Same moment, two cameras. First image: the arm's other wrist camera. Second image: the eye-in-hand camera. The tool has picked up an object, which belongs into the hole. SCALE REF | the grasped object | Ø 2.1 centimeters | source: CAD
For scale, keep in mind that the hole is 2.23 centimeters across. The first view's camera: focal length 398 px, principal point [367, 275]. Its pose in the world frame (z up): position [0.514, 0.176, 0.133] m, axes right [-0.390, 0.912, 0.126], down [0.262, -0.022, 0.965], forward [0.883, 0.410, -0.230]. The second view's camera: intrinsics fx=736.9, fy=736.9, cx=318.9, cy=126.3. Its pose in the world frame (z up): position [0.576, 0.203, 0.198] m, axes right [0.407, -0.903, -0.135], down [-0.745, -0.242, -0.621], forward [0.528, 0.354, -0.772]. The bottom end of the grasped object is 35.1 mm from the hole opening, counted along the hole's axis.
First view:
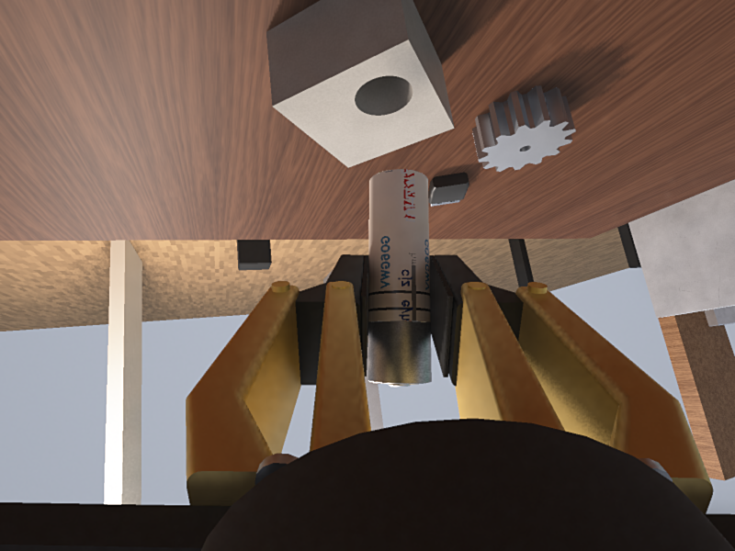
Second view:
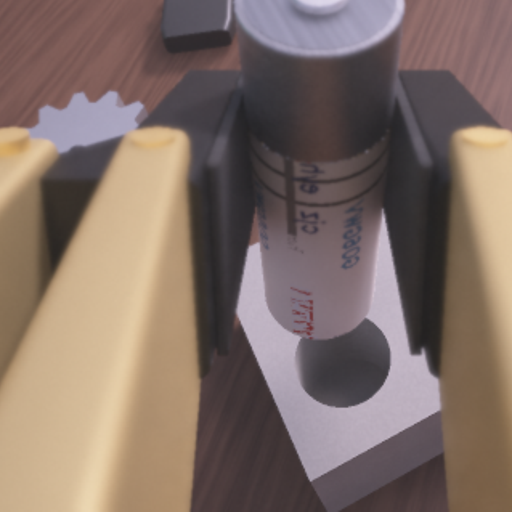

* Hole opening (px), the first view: [383, 97]
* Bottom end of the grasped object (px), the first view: [398, 180]
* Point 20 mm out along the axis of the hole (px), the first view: [391, 143]
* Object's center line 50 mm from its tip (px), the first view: [399, 320]
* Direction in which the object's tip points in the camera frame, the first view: [0.01, -0.99, 0.17]
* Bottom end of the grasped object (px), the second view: [319, 290]
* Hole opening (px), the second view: [342, 358]
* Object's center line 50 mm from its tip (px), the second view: [319, 110]
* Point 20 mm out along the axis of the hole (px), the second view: [331, 321]
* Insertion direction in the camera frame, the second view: [0.14, 0.62, 0.77]
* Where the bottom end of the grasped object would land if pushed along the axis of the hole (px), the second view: [340, 358]
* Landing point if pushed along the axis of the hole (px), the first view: [385, 96]

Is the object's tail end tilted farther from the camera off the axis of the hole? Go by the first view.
Yes

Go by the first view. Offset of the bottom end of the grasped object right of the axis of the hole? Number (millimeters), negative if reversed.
1

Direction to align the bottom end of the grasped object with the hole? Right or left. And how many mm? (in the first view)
Left, 1 mm

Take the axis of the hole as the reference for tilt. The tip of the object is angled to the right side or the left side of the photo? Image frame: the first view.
It is angled to the right side.

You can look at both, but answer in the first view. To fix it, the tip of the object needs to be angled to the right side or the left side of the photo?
It needs to be angled to the left side.

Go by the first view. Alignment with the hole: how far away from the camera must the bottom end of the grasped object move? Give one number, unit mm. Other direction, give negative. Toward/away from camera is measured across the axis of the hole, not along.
0
